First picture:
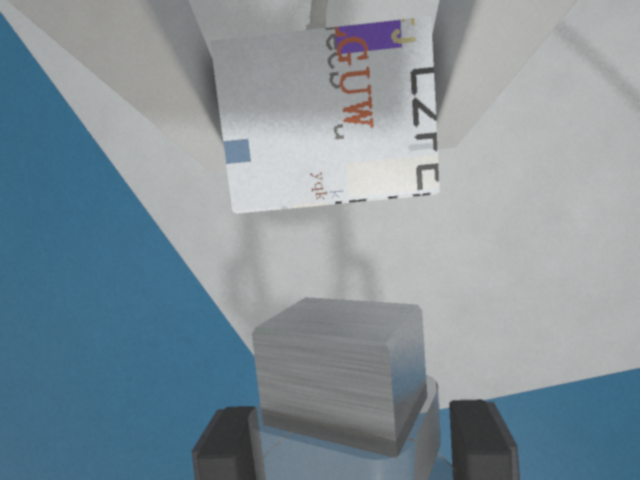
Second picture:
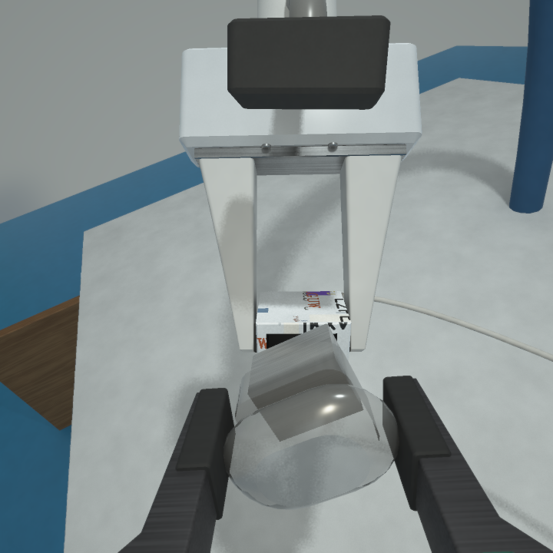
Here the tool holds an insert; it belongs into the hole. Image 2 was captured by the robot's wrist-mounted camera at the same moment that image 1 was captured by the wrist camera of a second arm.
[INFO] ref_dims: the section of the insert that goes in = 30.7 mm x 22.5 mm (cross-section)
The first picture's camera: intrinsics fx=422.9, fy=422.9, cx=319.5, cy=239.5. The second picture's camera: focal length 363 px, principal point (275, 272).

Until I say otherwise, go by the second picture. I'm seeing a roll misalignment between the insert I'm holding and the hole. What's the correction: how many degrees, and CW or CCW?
27° CW
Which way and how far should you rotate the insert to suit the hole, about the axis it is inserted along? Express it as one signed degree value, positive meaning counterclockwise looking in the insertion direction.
-27°
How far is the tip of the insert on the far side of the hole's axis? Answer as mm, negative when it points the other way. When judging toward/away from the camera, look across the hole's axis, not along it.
-15
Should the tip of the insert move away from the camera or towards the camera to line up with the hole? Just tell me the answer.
away
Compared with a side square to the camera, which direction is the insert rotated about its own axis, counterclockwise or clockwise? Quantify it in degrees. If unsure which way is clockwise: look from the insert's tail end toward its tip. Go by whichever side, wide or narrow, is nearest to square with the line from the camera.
counterclockwise, 22°
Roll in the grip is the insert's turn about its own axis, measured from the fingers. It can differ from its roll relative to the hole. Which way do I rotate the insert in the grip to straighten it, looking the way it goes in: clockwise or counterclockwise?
clockwise
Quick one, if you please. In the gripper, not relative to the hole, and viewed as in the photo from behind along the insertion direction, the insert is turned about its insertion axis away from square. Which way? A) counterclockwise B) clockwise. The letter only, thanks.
A
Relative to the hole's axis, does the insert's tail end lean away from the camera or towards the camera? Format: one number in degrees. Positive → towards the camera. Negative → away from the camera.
0
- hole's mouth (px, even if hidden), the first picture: (331, 199)
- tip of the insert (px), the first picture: (338, 315)
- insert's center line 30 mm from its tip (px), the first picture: (350, 440)
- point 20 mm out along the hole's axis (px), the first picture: (338, 278)
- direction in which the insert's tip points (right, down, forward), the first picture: [-0.10, -0.98, -0.16]
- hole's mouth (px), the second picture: (301, 355)
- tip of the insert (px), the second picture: (302, 360)
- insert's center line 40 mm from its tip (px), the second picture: (309, 445)
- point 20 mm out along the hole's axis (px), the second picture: (303, 384)
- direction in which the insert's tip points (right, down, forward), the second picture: [0.02, -0.37, 0.93]
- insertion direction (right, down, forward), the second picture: [0.02, -0.37, 0.93]
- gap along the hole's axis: 24 mm
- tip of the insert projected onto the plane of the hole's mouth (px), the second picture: (300, 327)
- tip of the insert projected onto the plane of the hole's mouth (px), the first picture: (328, 204)
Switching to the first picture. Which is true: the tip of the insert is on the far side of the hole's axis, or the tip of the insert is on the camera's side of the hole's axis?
camera's side
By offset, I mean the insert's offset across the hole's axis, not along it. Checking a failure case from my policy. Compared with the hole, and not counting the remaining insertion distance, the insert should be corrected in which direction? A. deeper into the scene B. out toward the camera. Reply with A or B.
A
